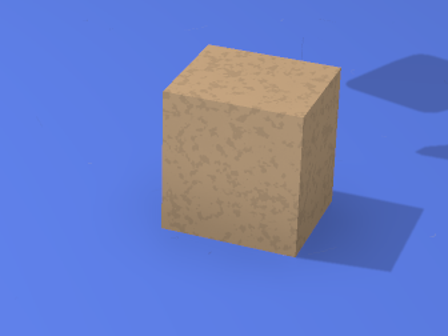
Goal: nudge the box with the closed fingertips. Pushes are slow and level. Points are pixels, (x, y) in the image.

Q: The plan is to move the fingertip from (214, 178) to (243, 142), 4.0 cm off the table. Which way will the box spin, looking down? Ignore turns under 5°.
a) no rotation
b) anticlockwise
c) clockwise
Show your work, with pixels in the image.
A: In the image, it goes mostly up.
The center of mass is at (250, 148). Projected to the push's height, it's at (251, 135).
The push's line passes through the center of mass.
Pushing up, through the center of mass, slides it with almost no turn.
Answer: a
